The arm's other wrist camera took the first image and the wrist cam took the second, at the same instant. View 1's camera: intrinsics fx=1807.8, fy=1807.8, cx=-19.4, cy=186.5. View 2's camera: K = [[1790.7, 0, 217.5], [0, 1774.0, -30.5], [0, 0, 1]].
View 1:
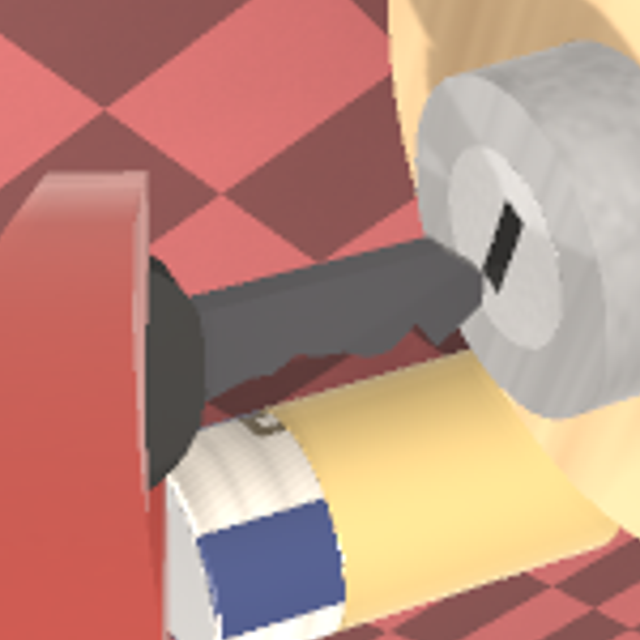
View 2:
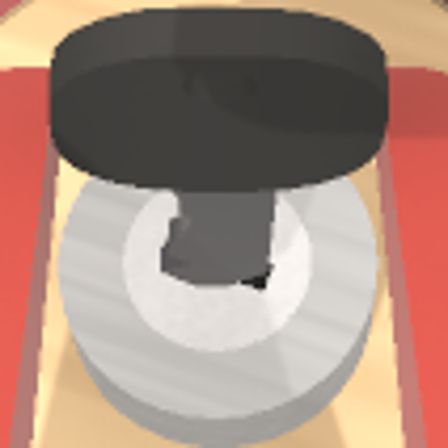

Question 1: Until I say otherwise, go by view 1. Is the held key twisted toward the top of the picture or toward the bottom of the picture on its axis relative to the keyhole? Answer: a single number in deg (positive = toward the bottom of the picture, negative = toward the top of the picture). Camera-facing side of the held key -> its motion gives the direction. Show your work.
Across its leading end, its midline runs from (474, 296) to (477, 267)
Matched to the keyhole, that would run from (471, 292) to (480, 271)
So it's rolled about 21° toward the top of the picture
Answer: -21
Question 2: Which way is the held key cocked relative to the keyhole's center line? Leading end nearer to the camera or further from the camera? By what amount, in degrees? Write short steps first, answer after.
If it were straight, the held key would be seen about 66° from end-on
It's seen about 64° from end-on
Its rear end leans 66 - 64 = 2° nearer to the camera, so its leading end points further from the camera
Answer: further, 2°
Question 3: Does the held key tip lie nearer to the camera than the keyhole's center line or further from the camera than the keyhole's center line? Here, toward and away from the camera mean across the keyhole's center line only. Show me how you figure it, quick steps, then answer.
View 1: leading end at (475, 282), keyhole at (502, 247)
View 2: leading end at (211, 273), keyhole at (217, 259)
Let g be the gap along the axis, d the offset away from view 1's camera, and s the offset downward in view 1
s ≈ 1.6 mm
In view 1 it looks 2.2 mm out along the axis: 0.9 g + 0.43 d = 2.2
In view 2 it looks -0.9 mm out along the axis: 0.33 g + 0.78 d - 0.53 s = -0.9
Solving: g = 3.1 mm, d = -1.4 mm
Answer: nearer
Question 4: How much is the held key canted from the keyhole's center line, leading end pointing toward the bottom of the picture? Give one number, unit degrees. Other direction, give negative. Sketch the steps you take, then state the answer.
Leading end at (475, 282)
20 mm back along its center line: (181, 358)
If it were straight, that would be at (182, 372)
The difference has a component of 14.0 px toward the top of the picture
At about 16.5 px/mm, that's 14.0 / 16.5 = 0.8 mm
Its rear end leans asin(0.8 / 20) = 2° that way, so its leading end points toward the bottom of the picture
Answer: +2
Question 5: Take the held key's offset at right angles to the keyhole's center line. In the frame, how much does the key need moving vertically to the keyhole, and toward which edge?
1.6 mm, toward the top edge
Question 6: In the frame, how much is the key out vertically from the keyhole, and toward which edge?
1.6 mm, toward the bottom edge
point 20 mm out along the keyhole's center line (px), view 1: (216, 335)
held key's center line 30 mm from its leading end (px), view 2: (218, 94)
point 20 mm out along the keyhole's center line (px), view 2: (206, 153)
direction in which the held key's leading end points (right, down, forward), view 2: [-0.02, 0.48, 0.87]
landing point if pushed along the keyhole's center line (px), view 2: (213, 288)
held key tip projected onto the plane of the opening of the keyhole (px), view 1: (520, 268)
